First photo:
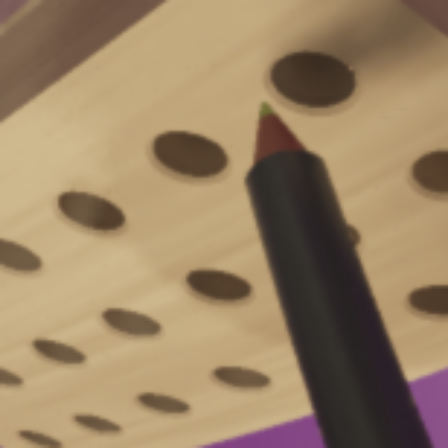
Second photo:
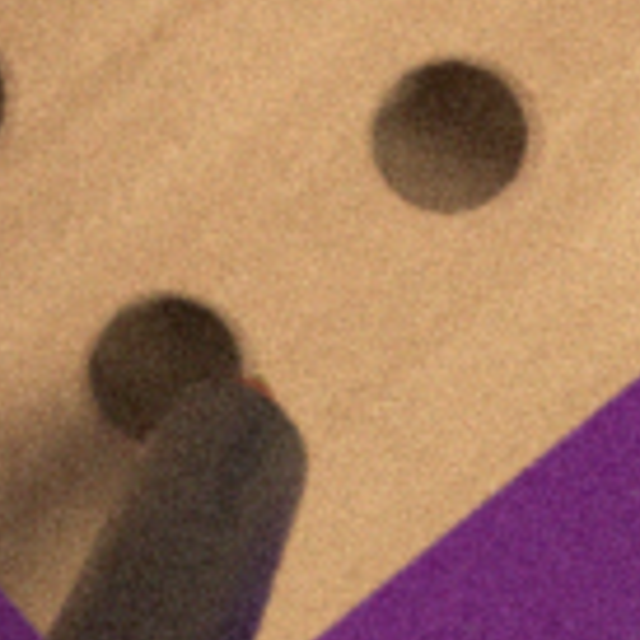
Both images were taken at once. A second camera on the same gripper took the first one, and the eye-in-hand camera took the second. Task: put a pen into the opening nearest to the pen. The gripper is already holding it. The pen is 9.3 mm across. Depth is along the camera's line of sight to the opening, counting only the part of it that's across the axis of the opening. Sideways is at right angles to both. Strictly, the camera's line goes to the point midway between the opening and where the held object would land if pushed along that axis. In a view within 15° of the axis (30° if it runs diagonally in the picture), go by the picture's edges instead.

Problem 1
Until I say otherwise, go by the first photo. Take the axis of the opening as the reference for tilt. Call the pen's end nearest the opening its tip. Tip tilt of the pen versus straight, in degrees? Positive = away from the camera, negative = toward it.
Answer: +5°
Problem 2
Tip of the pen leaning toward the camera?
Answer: No
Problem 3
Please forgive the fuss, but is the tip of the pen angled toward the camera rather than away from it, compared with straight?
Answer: No
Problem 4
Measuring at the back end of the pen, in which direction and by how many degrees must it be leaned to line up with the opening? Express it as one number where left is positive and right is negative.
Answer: +20°
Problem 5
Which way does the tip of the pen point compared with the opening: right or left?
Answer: Left
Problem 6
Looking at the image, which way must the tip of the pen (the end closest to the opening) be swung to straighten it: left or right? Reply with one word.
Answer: right
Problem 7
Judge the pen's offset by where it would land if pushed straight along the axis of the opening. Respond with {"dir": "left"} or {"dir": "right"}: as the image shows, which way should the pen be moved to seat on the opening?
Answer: {"dir": "right"}
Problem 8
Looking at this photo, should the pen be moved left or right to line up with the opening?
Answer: It should be moved right.
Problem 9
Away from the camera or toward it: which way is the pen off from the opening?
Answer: away
